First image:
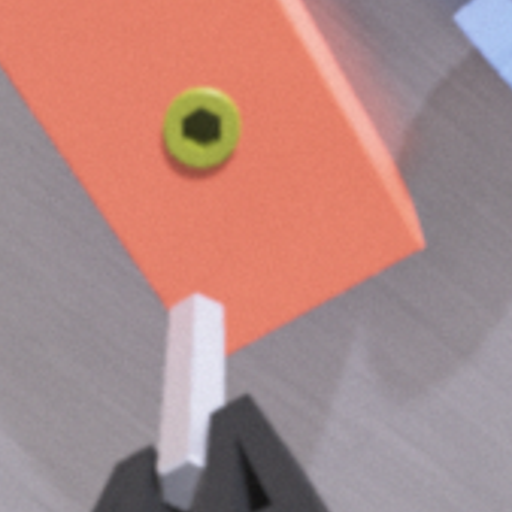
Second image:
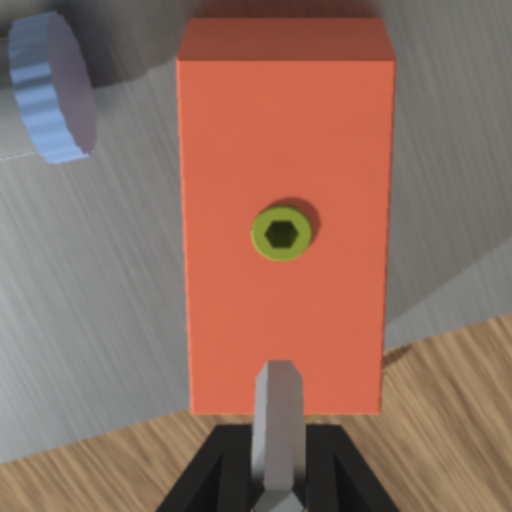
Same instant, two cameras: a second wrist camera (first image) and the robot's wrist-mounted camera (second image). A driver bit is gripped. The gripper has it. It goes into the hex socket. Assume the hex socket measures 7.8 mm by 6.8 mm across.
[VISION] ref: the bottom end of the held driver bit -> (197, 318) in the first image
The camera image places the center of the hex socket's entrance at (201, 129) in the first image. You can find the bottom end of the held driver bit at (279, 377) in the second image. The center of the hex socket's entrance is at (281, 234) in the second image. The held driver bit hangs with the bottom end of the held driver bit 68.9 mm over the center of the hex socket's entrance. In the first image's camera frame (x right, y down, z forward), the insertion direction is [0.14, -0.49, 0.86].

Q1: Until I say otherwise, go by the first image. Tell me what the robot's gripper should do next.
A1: Swing the driver bit's rear end 3° to the left and 4° toward the top of the picture, pivoting on its leading end. Shift the driver bit 4 mm to the left and 6 mm toward the top of the picture. Then push it straight in.
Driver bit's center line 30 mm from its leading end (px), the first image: (192, 455)
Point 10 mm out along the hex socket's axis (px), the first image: (197, 145)
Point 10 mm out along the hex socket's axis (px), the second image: (281, 254)
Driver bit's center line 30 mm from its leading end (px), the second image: (278, 483)
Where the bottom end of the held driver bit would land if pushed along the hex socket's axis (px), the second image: (280, 204)
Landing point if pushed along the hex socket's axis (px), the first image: (224, 163)

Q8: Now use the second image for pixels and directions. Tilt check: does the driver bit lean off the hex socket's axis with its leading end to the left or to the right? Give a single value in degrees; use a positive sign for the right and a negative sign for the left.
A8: 0
